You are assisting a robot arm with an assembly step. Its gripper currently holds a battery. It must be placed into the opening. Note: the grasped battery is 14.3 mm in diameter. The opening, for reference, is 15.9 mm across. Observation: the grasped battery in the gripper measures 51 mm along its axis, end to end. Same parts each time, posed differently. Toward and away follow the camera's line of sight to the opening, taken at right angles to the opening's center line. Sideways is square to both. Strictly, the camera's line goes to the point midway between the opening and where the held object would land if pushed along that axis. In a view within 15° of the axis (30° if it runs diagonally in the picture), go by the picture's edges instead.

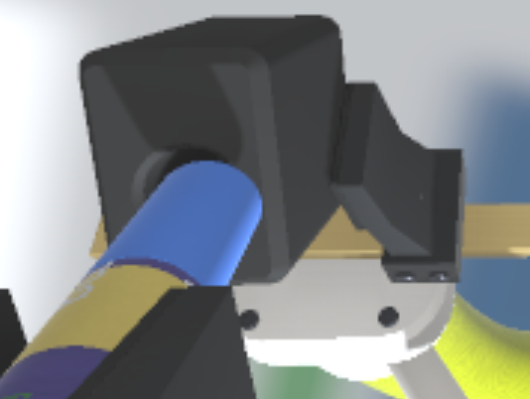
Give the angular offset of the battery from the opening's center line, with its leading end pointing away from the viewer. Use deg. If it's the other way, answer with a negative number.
3
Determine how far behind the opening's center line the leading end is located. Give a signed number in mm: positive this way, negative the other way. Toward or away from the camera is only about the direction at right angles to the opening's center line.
-5.2
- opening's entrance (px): [192, 198]

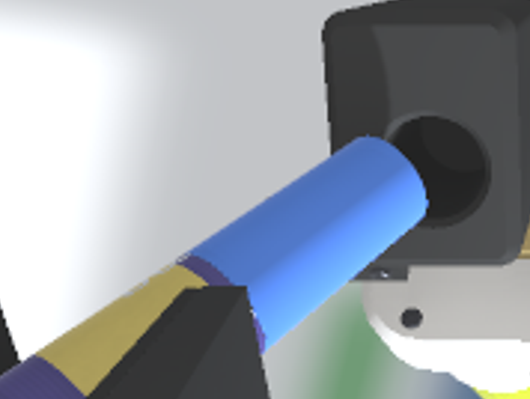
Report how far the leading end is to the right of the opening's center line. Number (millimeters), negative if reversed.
-4.4
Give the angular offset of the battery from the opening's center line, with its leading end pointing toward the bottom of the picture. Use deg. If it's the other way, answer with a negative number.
-17
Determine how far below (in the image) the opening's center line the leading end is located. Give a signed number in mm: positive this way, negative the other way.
-0.5
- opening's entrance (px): [430, 170]

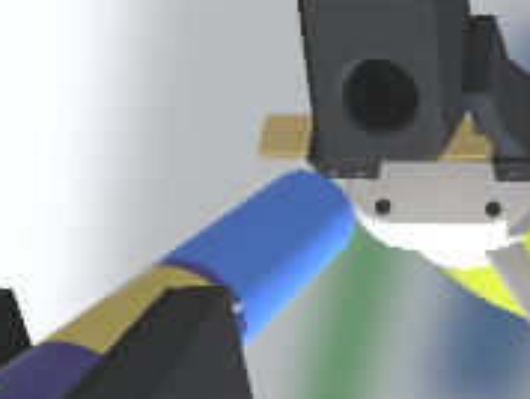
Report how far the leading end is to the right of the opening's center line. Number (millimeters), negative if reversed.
4.6
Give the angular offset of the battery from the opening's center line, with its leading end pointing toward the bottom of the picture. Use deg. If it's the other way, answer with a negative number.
1
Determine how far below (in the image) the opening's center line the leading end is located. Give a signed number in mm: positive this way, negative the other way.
2.9
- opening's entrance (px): [377, 96]

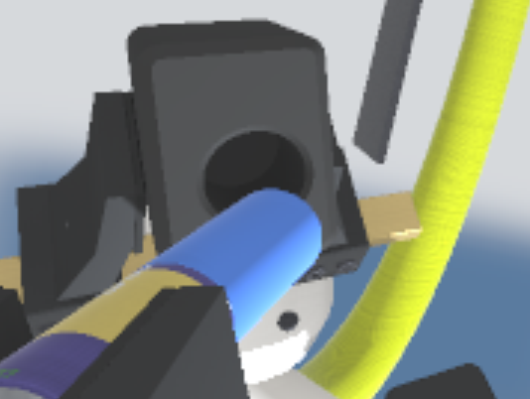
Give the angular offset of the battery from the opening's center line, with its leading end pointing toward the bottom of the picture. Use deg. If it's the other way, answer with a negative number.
0
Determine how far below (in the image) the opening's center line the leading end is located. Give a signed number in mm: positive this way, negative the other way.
4.5
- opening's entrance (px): [257, 178]
